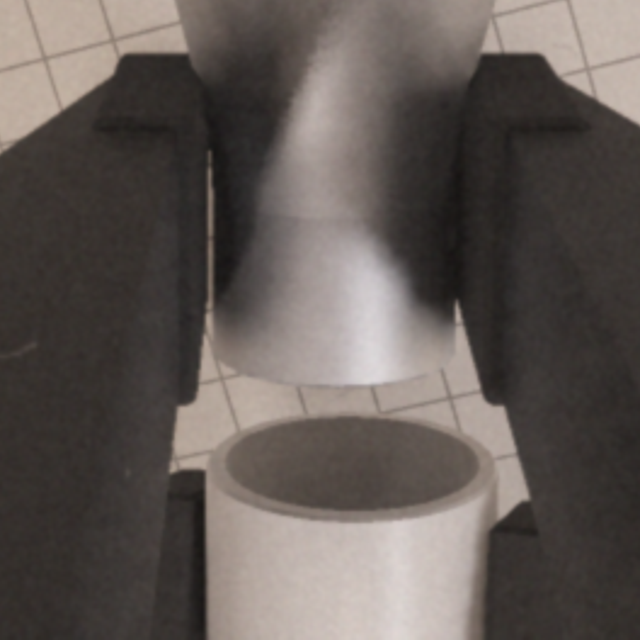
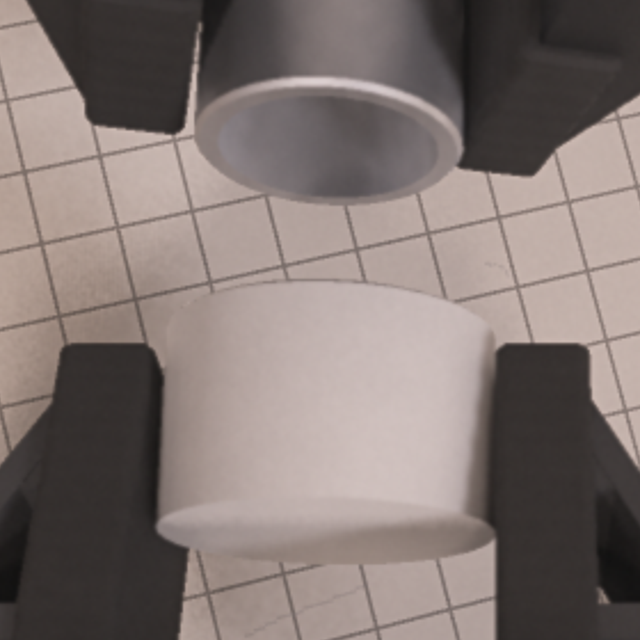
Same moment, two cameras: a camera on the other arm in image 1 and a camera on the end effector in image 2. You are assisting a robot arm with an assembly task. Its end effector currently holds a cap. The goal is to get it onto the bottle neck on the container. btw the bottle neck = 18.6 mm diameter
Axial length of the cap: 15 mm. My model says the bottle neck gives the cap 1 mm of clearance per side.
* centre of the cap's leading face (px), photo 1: (351, 460)
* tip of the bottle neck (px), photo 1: (333, 352)
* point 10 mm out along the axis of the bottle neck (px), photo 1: (333, 480)
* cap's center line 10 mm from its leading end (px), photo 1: (352, 580)
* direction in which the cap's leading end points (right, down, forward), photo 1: [0.00, -1.00, -0.07]
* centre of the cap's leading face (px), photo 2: (333, 336)
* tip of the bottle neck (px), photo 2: (329, 150)
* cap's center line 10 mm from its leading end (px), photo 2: (329, 469)
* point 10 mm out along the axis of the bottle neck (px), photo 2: (325, 284)
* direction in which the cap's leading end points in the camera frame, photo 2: [0.00, -0.97, 0.24]
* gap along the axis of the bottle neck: 0.011 m
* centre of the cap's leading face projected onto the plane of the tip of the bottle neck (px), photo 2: (337, 197)
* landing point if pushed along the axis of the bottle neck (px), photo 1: (352, 325)
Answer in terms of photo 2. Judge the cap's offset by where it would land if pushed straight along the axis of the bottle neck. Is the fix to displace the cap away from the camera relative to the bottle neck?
No
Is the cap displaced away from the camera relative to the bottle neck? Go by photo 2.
Yes
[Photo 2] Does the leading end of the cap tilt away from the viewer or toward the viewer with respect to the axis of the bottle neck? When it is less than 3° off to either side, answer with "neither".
neither
